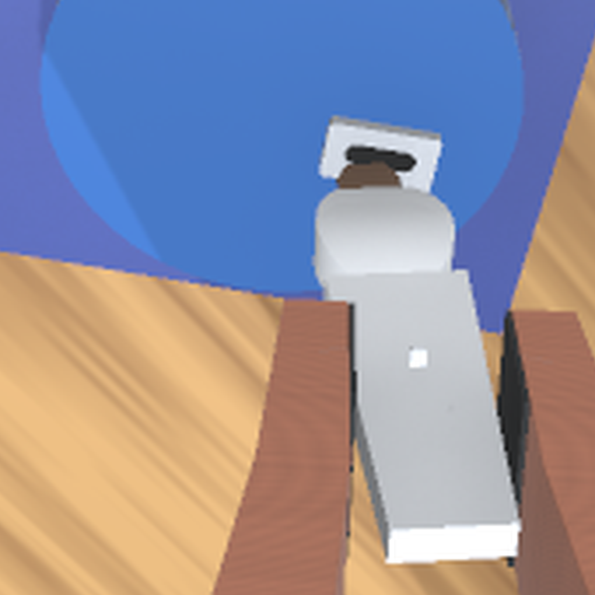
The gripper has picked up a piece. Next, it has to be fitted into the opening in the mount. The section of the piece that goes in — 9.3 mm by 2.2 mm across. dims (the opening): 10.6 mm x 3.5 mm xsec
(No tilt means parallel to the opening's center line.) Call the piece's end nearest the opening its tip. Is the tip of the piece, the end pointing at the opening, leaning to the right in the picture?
No
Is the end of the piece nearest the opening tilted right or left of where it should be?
left
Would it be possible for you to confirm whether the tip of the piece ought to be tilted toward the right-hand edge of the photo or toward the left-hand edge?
It ought to be tilted toward the right-hand edge.
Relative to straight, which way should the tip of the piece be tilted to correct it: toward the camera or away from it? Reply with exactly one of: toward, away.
away
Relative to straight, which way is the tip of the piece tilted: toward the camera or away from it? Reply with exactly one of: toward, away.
toward
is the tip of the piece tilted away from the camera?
no
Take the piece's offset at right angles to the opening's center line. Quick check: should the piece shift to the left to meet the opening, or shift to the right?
It should shift to the right.
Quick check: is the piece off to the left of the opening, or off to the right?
It's off to the left.
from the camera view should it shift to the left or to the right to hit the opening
to the right
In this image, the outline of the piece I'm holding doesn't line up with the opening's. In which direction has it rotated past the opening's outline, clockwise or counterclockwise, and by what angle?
Counterclockwise, 8.5°.
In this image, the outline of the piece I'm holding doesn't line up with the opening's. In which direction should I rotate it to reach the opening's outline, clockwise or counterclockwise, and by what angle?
Clockwise, 8.5°.
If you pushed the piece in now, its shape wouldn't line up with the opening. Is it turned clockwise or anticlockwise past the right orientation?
It's turned anticlockwise past it.
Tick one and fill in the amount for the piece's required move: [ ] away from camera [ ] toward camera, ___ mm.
Toward camera, 1.2 mm
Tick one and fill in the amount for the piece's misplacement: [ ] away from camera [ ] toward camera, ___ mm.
Away from camera, 1.2 mm
